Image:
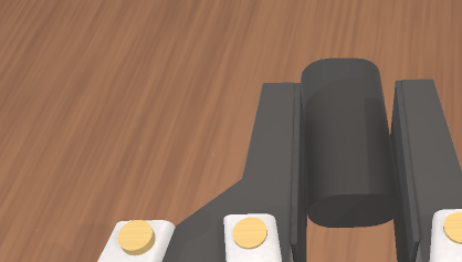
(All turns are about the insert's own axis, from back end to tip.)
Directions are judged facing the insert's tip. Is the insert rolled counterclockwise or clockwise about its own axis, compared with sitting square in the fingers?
Counterclockwise

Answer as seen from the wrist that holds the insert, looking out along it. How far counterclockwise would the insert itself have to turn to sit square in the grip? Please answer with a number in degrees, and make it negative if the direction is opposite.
+4

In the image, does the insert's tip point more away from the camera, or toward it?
Away

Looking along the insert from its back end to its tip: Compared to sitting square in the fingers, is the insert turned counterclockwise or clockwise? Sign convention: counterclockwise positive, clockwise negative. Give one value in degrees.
-4

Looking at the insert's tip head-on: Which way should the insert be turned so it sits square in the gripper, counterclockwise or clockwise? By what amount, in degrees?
Clockwise, 4°
